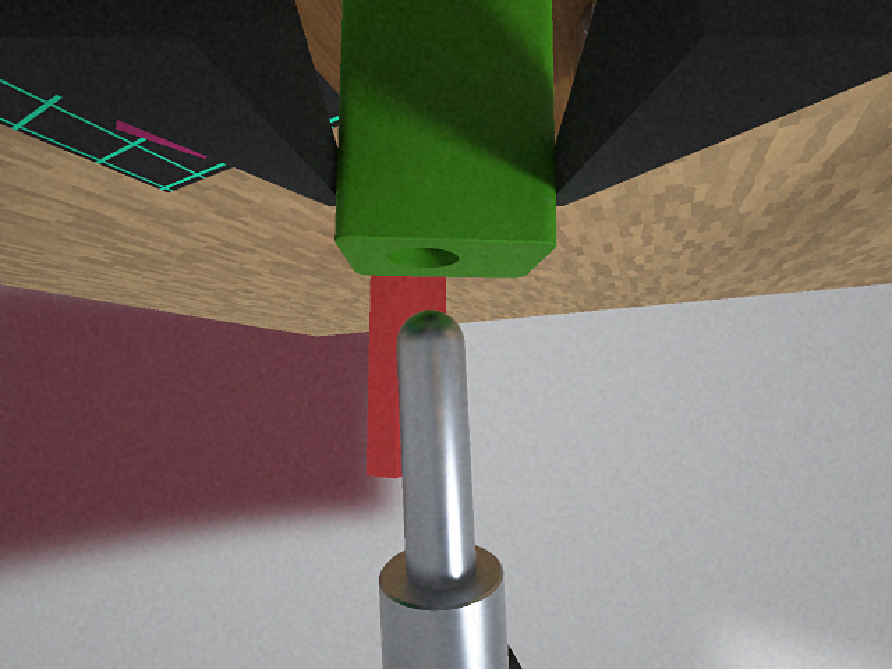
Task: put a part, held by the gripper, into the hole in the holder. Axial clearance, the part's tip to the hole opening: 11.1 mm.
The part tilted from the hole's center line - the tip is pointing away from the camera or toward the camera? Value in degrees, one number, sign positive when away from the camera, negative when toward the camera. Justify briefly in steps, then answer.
If it were straight, the part would be seen about 81° from end-on
It's seen about 84° from end-on
Its rear end leans 84 - 81 = 3° away from the camera, so its tip points toward the camera
Final answer: -3
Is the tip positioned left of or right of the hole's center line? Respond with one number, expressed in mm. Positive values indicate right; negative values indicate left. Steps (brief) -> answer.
Tip at [429, 310], hole at [423, 258]
Gap along the axis ≈ 11.1 mm
Pushed straight in, it lands at [429, 262]
Its miss has a component of 6.1 px right
Scale that way ≈ 4.42 px/mm
Offset = 6.1 / 4.42 = 1.4 mm
Final answer: +1.4
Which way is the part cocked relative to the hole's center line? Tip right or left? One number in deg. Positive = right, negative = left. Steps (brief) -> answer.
Tip at [429, 310]
50 mm back along its center line: [439, 534]
If it were straight, that would be at [426, 539]
The difference has a component of 13.0 px right
At about 4.56 px/mm, that's 13.0 / 4.56 = 2.9 mm
Its rear end leans asin(2.9 / 50) = 3° that way, so its tip points left
Final answer: -3
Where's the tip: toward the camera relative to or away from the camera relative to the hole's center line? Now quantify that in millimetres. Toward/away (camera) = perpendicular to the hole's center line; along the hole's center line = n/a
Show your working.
Tip at [429, 310], hole at [423, 258]
Gap along the axis ≈ 11.1 mm
Pushed straight in, it lands at [429, 262]
Its miss has a component of 4.1 px away from the camera
Scale that way ≈ 1.22 px/mm
Offset = 4.1 / 1.22 = 3.4 mm
Final answer: Away, 3.4 mm
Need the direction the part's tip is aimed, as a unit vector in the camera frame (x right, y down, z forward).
[-0.05, -1.00, 0.05]
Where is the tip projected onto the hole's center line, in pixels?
[422, 308]
